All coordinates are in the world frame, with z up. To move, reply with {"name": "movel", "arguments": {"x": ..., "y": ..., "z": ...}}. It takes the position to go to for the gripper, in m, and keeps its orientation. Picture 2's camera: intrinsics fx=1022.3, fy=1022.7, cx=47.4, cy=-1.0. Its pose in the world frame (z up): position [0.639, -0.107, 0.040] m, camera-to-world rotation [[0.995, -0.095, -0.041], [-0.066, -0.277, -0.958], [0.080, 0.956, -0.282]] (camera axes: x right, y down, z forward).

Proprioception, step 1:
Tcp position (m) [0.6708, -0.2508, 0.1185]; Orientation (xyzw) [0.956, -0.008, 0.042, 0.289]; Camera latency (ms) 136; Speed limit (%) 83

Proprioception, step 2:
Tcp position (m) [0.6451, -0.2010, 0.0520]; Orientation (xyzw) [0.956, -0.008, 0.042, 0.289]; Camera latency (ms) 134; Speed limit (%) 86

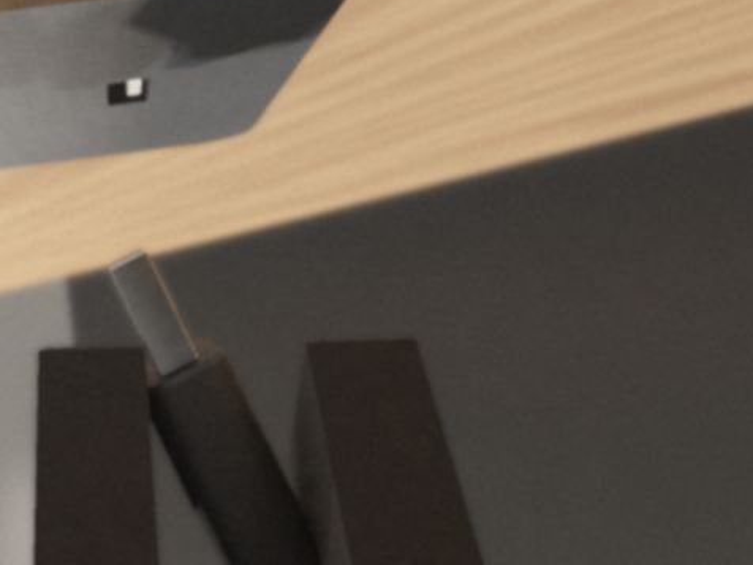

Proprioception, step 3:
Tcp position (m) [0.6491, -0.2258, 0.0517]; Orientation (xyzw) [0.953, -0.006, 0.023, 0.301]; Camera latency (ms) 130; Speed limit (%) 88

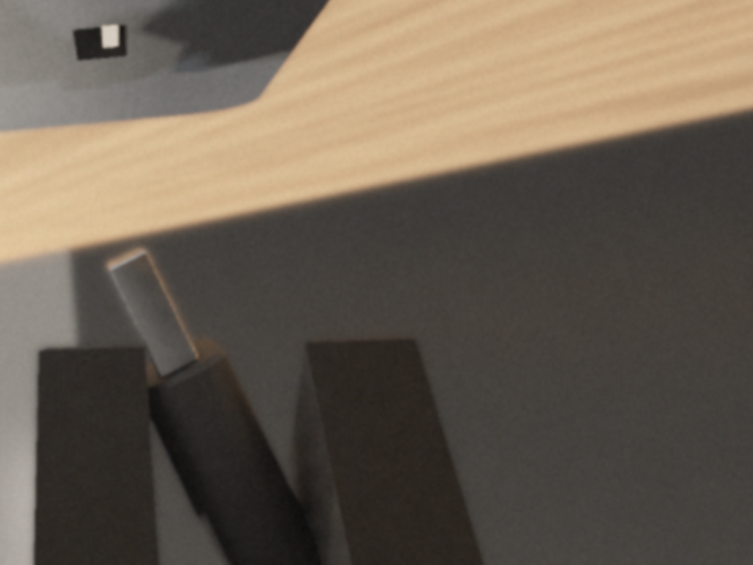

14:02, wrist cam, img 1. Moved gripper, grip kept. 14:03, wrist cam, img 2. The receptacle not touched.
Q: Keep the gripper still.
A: {"name": "movel", "arguments": {"x": 0.6491, "y": -0.2258, "z": 0.0517}}
